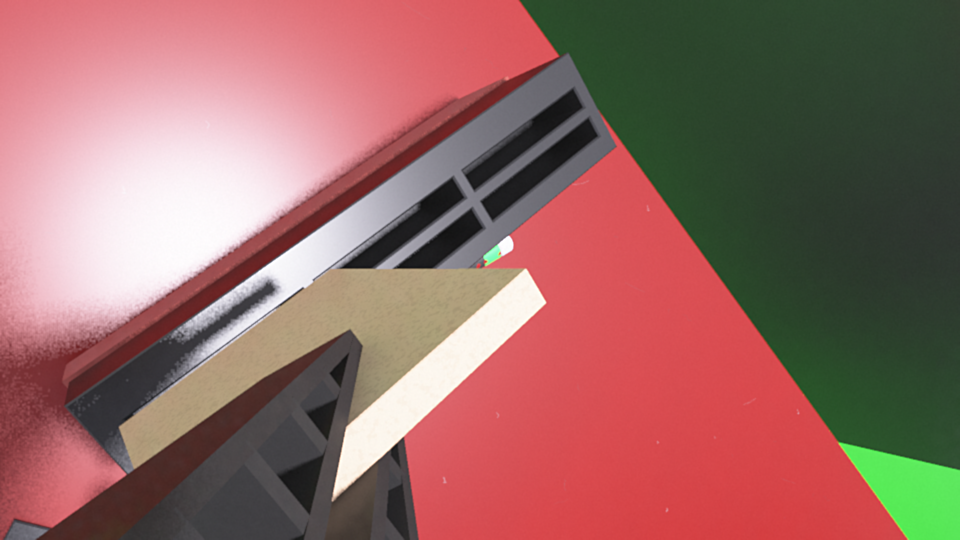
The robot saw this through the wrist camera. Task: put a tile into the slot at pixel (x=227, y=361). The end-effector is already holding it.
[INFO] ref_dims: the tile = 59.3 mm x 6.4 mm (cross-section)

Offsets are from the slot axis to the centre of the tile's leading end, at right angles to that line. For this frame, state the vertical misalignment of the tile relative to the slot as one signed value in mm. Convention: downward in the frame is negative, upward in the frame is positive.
+8 mm

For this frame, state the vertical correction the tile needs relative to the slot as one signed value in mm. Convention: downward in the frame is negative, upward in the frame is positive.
-8 mm

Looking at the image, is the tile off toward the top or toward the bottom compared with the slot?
It's off toward the top of the image.

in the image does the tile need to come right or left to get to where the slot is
right

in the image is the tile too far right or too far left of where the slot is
too far left

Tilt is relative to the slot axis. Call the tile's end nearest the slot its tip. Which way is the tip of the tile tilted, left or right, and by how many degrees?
Left, 2 degrees
